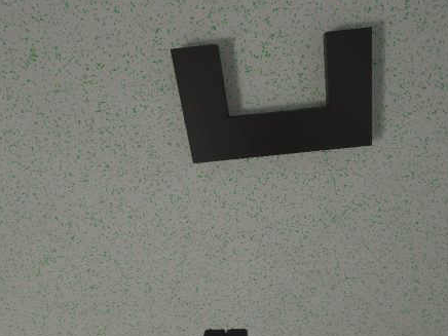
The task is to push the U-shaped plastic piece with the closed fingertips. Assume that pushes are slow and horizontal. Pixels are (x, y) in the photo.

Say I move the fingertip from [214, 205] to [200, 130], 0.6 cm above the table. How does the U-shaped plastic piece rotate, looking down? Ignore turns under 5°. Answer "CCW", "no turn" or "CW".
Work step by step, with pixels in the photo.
In the photo, it goes mostly up.
The center of mass is at [277, 110].
The push's line passes left of the center of mass.
Pushing up, left of the center of mass, turns it clockwise.
Answer: CW
